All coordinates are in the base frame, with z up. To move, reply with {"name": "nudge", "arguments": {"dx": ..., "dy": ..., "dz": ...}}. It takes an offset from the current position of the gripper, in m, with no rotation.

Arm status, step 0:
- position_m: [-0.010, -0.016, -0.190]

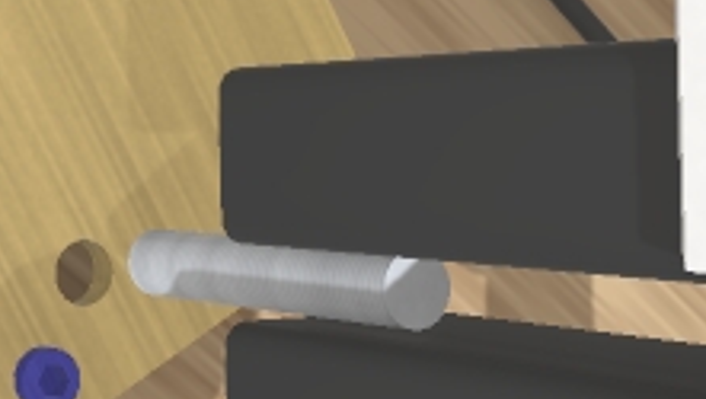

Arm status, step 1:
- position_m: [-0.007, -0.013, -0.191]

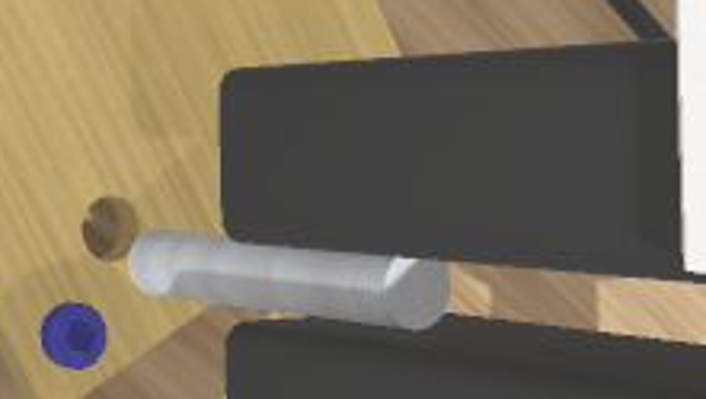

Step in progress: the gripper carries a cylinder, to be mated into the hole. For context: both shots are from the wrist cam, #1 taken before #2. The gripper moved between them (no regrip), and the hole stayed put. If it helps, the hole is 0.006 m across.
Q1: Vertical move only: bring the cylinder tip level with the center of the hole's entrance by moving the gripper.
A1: {"name": "nudge", "arguments": {"dx": 0.000, "dy": 0.000, "dz": -0.007}}
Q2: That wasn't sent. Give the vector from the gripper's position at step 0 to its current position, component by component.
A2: [0.003, 0.003, -0.001]
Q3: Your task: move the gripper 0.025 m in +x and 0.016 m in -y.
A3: {"name": "nudge", "arguments": {"dx": 0.025, "dy": -0.016, "dz": 0.000}}
